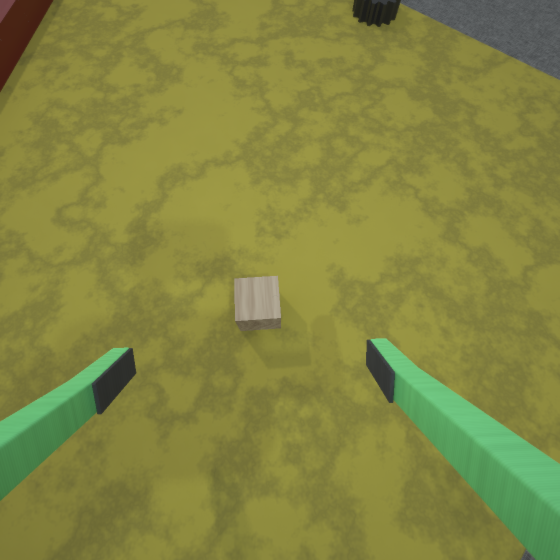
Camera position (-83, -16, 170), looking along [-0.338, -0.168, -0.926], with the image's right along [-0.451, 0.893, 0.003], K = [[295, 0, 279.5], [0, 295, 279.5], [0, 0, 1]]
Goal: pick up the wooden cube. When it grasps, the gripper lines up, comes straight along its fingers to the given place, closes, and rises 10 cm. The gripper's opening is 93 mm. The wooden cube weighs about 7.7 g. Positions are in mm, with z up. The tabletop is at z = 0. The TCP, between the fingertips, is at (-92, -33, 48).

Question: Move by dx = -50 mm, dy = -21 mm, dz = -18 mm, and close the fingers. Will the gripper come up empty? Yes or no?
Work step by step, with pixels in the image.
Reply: Open fingertips: (175, 259) and (351, 254)
Their height above the table: 30 mm
Way in: clear.
Between the pads: nothing. They close 5 mm to the side of it.
Answer: Yes

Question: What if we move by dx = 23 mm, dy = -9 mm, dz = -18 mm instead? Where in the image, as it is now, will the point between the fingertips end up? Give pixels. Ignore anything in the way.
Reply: (211, 400)

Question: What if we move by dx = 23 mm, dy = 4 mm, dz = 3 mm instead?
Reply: (227, 418)

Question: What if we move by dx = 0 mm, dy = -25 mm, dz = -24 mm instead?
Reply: (210, 339)

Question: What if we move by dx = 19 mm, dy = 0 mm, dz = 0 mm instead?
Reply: (227, 401)
